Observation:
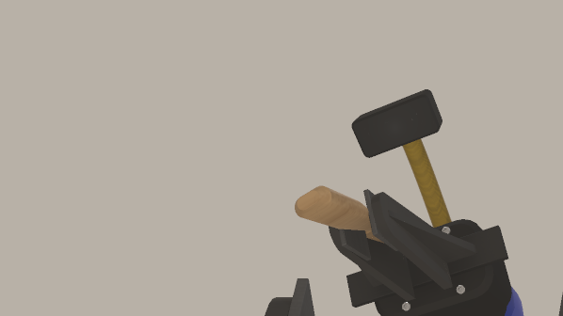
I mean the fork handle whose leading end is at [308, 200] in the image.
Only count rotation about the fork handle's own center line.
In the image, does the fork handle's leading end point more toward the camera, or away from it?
toward

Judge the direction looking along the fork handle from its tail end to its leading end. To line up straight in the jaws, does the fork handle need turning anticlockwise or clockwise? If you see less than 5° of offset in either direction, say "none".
anticlockwise
